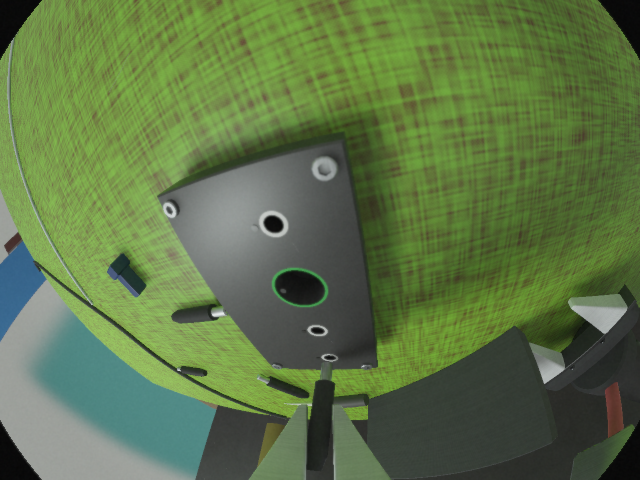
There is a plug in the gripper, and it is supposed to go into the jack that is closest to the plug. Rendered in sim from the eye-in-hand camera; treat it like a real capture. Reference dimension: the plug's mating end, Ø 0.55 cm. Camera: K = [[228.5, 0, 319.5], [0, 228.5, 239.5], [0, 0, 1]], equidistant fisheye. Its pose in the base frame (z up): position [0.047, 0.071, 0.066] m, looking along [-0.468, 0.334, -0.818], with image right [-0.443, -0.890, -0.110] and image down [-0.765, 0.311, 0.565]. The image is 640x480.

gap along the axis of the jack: 2.4 mm
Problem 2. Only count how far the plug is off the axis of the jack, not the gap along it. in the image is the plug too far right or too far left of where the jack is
too far left
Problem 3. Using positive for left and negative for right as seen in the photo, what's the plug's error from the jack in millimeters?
+0.9 mm
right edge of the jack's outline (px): (336, 358)
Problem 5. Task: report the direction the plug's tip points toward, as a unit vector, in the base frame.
[0.00, 0.00, -1.00]
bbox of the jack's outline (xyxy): [323, 355, 336, 360]
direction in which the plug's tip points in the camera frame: [0.11, -0.56, 0.82]
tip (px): (327, 362)
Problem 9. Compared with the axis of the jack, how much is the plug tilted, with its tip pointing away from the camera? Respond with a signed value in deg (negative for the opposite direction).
0
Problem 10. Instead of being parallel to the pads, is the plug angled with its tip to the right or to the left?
right
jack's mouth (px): (329, 357)
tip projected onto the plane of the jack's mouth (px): (328, 358)
